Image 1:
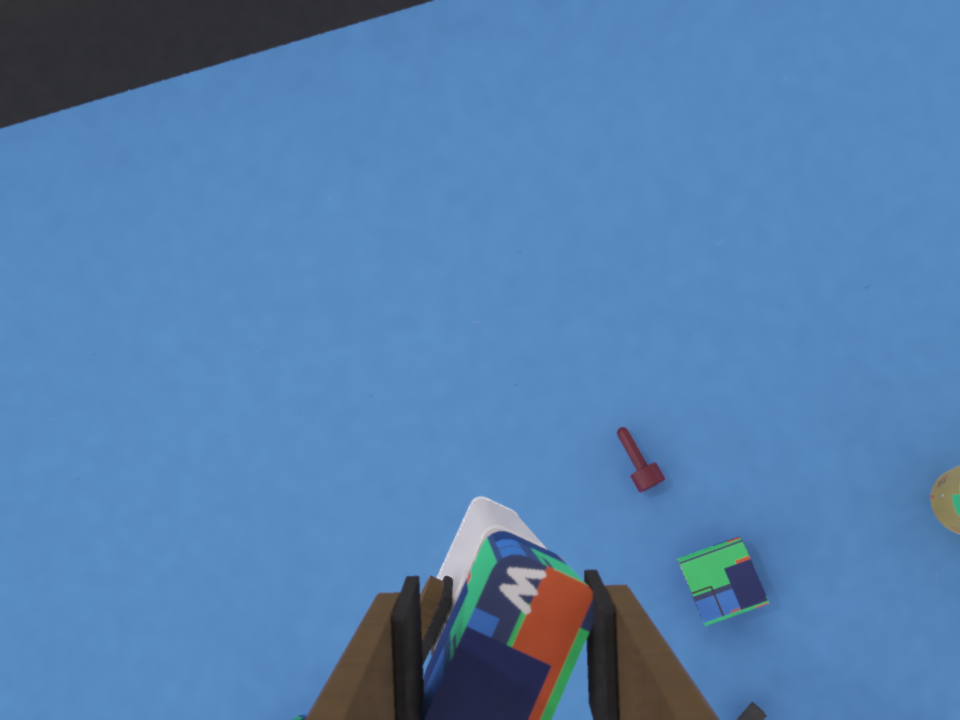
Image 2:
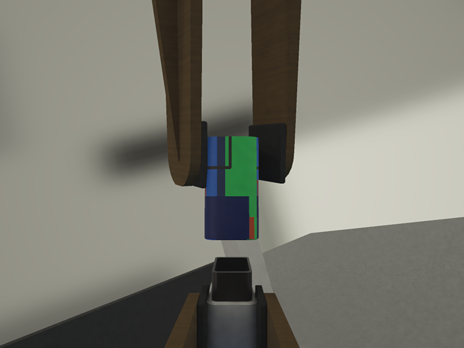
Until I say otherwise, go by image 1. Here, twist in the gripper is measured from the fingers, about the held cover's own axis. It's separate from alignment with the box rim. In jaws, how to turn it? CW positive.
-26.9°
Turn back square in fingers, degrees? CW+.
-26.9°
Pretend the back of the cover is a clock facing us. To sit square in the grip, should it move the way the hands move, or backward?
It should move backward, 26.9°.
